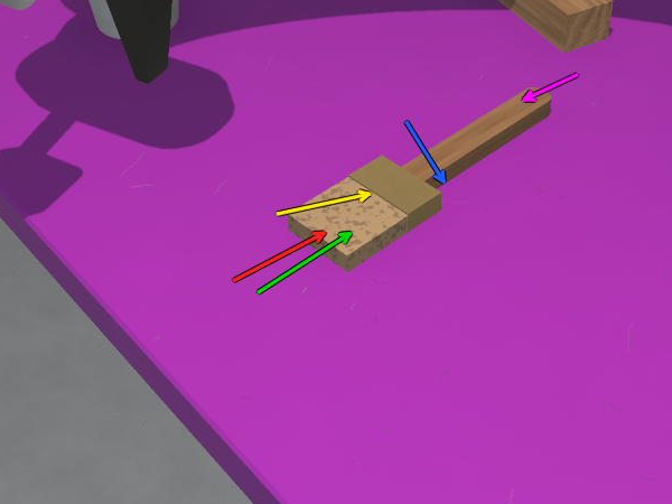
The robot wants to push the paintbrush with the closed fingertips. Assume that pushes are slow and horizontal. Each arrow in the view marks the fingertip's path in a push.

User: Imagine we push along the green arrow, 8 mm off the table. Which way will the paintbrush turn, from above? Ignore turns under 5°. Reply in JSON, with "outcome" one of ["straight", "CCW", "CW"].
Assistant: {"outcome": "straight"}
